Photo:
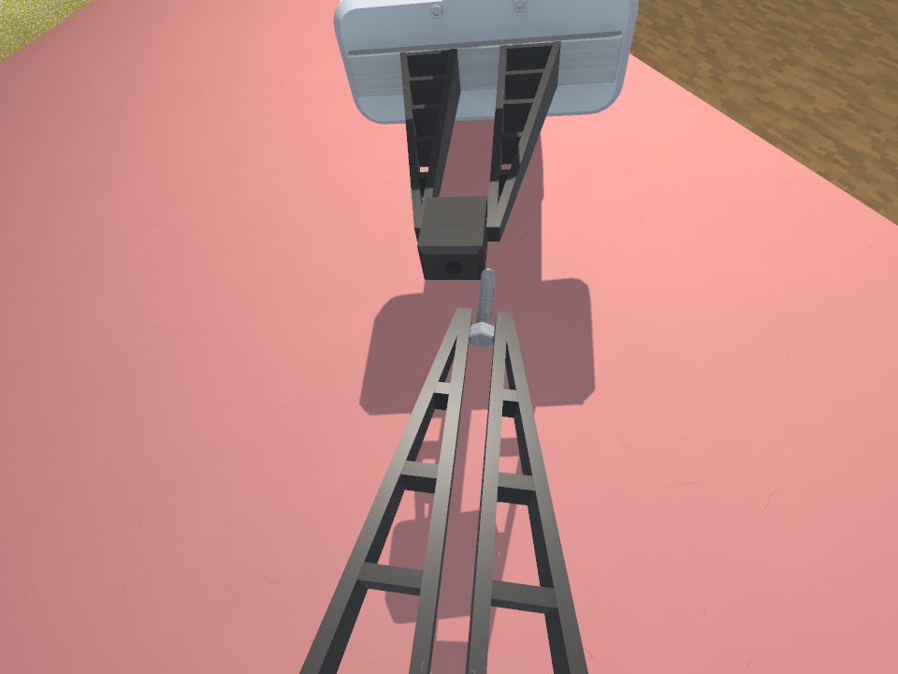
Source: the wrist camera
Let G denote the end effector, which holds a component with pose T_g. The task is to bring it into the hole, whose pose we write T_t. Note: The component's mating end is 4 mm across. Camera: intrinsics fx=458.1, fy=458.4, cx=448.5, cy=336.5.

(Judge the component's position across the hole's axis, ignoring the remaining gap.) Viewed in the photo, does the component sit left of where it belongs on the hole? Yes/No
No

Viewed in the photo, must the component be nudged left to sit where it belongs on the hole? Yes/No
Yes

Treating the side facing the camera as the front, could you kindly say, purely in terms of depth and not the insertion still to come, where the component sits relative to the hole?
Behind it
